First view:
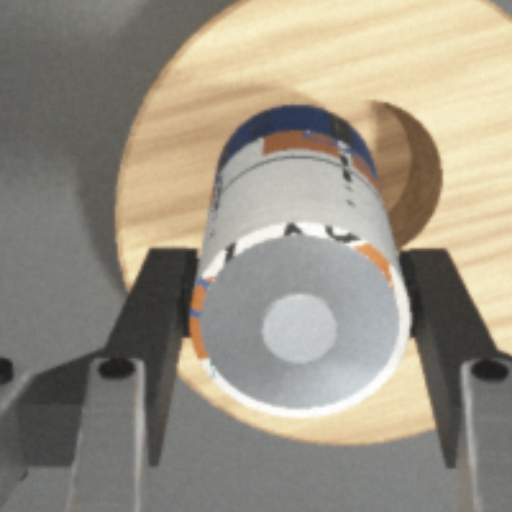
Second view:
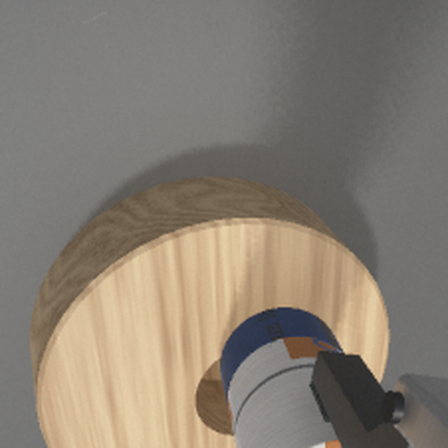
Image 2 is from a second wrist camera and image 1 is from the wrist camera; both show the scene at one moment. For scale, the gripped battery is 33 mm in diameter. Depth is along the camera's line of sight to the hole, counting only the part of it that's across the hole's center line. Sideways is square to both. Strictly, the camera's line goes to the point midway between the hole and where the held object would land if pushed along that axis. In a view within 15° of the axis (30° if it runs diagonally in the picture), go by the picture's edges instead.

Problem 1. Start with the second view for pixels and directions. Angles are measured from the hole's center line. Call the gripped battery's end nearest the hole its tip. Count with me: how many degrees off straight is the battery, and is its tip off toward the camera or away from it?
12.2 degrees, away from the camera.
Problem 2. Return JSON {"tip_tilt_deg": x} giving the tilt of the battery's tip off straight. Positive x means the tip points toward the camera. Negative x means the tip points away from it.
{"tip_tilt_deg": -12.2}
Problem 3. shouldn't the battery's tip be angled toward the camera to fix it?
yes
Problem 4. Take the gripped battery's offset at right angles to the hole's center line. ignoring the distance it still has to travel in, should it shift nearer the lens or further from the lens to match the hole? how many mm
further from the lens, 12.0 mm
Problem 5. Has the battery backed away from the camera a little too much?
No
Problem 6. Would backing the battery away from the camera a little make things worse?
No
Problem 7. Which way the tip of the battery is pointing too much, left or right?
It points too much to the right.
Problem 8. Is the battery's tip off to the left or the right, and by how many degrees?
The right, 5.2°
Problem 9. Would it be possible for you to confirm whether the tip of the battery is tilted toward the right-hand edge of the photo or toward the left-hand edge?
It is tilted toward the right-hand edge.
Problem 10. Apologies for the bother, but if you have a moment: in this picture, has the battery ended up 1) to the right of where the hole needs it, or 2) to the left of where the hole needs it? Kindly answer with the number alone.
1
